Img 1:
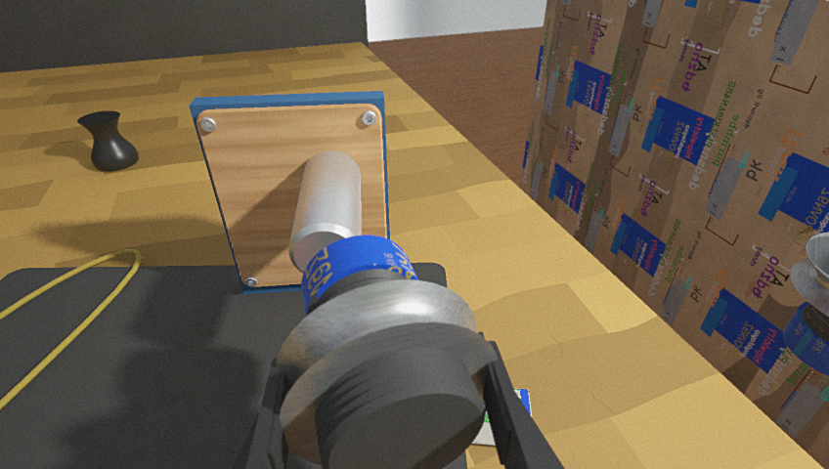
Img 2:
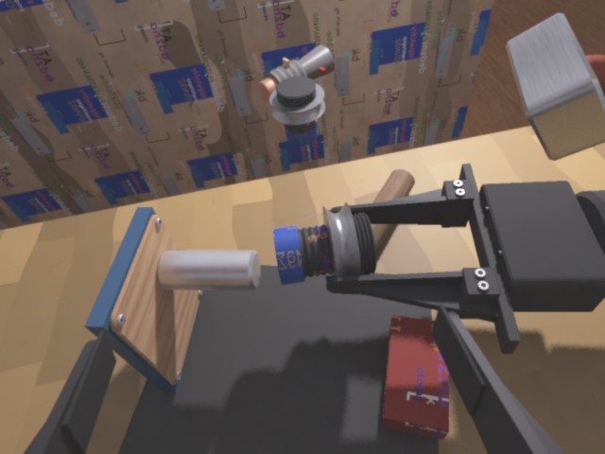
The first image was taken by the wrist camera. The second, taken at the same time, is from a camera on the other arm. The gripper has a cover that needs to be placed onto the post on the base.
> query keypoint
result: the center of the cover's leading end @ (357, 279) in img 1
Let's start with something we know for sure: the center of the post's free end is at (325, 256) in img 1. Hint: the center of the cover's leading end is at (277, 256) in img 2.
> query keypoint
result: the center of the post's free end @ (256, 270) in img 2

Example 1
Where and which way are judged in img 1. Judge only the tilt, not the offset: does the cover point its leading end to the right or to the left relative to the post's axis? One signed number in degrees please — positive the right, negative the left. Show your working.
Leading end at (357, 279)
50 mm back along its center line: (396, 404)
If it were straight, that would be at (357, 409)
The difference has a component of 38.3 px to the right
At about 3.92 px/mm, that's 38.3 / 3.92 = 9.8 mm
Its back end leans asin(9.8 / 50) = 11° that way, so its leading end points to the left
So: -11
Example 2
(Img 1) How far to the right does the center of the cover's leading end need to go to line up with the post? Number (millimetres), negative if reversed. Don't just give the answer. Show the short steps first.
Leading end at (357, 279), post at (325, 256)
Gap along the axis ≈ 12.4 mm
Pushed straight on, it lands at (357, 257)
Its miss has a component of 32.1 px to the right
Scale that way ≈ 2.81 px/mm
Offset = 32.1 / 2.81 = 11.4 mm
So: -11.4
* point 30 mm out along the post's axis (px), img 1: (319, 316)
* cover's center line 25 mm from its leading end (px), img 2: (315, 251)
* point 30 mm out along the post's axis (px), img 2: (303, 270)
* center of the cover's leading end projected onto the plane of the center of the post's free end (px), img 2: (259, 256)
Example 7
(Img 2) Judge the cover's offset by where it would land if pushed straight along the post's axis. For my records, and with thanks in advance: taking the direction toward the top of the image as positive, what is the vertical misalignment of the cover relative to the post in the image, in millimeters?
+8.6 mm
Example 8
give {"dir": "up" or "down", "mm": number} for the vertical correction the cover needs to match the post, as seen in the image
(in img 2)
{"dir": "down", "mm": 8.6}
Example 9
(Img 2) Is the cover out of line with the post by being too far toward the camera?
No
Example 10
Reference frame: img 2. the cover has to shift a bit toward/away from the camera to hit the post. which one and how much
toward, 7.5 mm
